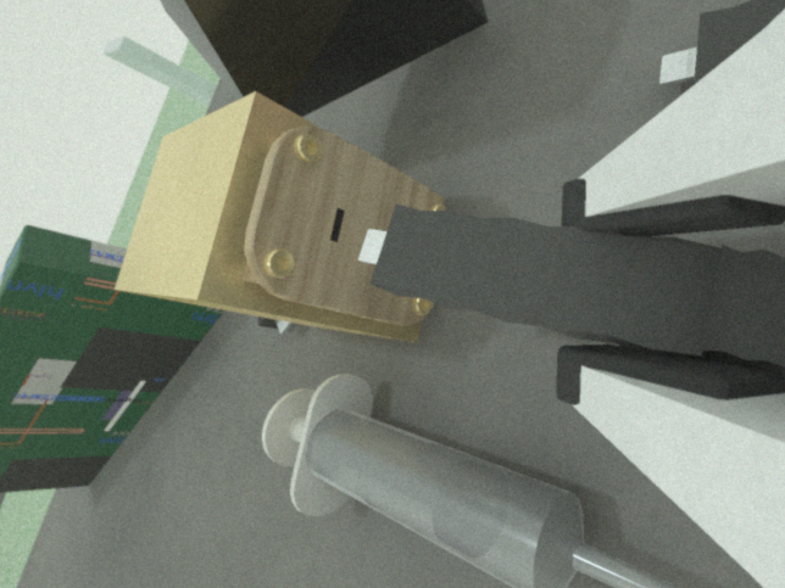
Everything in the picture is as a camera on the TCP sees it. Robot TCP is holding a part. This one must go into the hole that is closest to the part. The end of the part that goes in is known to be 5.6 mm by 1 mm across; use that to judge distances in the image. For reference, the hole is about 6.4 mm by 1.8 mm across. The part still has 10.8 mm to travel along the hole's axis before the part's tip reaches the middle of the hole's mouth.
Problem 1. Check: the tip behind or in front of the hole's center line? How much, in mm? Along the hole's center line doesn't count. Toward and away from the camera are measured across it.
2.5 mm in front
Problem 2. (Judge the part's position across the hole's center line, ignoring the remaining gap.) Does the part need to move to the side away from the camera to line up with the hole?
Yes
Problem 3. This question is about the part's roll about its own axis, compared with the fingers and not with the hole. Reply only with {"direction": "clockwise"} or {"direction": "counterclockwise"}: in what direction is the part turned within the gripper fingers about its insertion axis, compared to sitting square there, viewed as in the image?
{"direction": "clockwise"}
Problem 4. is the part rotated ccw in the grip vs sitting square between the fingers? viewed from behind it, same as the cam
no
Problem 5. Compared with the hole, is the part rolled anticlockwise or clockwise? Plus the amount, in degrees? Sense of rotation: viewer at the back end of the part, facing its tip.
3° clockwise
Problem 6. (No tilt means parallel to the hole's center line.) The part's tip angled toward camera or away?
toward
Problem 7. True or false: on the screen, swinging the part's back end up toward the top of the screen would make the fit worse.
False
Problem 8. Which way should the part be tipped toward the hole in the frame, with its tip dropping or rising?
dropping
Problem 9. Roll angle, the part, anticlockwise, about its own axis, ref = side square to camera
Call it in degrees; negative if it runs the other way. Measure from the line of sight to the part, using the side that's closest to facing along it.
-13
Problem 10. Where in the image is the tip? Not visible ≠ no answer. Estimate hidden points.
[364, 245]
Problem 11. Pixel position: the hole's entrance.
[337, 225]
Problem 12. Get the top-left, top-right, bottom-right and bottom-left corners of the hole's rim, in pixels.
[337, 207], [344, 210], [337, 242], [329, 240]
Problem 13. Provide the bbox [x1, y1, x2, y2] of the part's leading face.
[357, 228, 371, 261]
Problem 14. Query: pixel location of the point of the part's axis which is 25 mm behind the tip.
[498, 269]
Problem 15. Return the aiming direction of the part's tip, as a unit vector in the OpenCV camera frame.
[-0.86, -0.16, 0.48]
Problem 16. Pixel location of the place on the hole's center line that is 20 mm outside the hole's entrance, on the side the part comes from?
[412, 218]
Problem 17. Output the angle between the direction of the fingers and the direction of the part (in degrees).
35
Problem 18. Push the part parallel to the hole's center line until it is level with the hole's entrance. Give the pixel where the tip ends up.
[327, 246]
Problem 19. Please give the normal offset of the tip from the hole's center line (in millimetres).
4.7
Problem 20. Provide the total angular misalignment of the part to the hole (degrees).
14
